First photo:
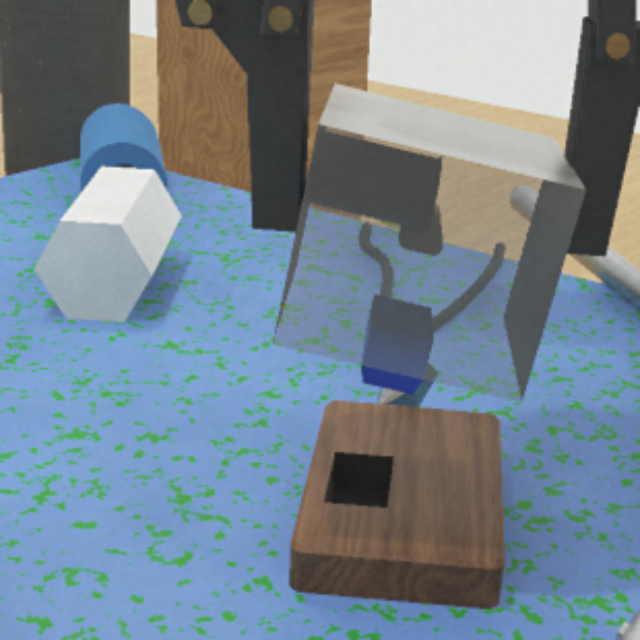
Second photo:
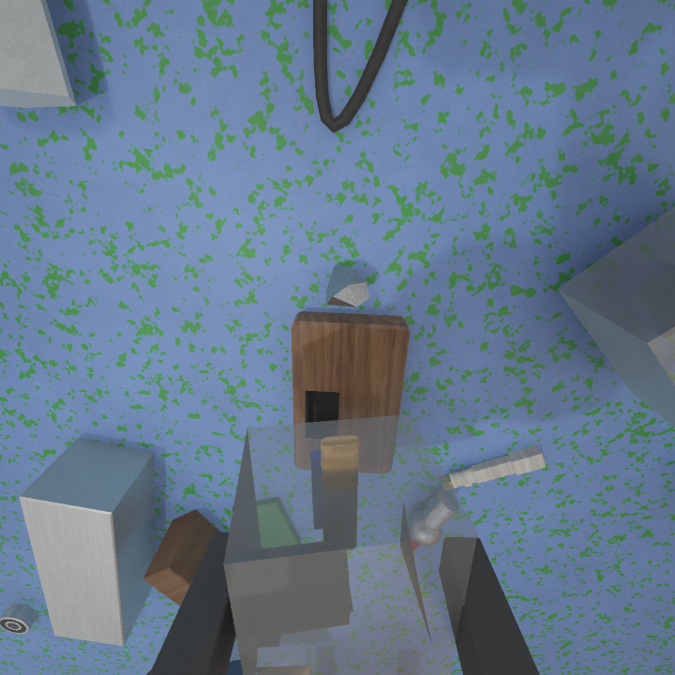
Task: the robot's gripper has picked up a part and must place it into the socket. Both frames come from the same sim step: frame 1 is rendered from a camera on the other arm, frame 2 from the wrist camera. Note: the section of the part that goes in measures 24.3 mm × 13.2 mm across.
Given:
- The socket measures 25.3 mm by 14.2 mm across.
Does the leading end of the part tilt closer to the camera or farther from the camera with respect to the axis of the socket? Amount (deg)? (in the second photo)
5 degrees farther
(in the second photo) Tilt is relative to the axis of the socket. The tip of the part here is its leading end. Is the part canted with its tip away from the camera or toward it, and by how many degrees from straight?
Tip away from the camera, 5°
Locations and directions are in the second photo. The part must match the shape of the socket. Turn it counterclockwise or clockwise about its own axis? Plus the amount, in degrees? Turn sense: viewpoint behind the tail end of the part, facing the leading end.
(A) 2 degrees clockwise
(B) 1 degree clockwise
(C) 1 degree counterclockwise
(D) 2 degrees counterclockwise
A
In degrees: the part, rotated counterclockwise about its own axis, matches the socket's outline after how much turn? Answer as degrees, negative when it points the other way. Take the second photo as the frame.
-2
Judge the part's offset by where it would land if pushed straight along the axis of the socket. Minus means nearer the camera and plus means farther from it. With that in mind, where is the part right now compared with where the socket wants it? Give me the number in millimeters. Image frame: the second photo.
+2.3 mm
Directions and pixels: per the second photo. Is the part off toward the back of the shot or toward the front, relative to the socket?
Toward the back
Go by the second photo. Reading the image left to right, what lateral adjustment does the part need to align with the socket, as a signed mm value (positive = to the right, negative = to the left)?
-5.0 mm
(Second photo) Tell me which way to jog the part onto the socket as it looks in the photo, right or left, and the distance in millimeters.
Left, 5.0 millimeters
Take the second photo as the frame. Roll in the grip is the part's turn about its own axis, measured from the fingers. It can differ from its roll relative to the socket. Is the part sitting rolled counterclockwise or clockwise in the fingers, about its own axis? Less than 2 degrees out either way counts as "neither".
neither
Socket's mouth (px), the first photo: (360, 478)
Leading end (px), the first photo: (388, 373)
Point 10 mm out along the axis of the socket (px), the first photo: (362, 439)
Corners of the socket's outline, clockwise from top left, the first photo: (334, 451), (394, 456), (387, 508), (323, 502)
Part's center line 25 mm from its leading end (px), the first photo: (416, 263)
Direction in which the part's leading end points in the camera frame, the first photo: [-0.23, 0.88, 0.42]
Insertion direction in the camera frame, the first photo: [-0.06, 0.87, 0.49]
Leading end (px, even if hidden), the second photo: (329, 471)
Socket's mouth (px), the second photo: (321, 416)
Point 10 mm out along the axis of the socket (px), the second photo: (319, 431)
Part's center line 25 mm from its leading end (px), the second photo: (338, 532)
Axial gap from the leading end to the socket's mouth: 28.0 mm
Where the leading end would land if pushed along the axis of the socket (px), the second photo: (332, 421)
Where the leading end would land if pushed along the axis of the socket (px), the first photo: (380, 486)
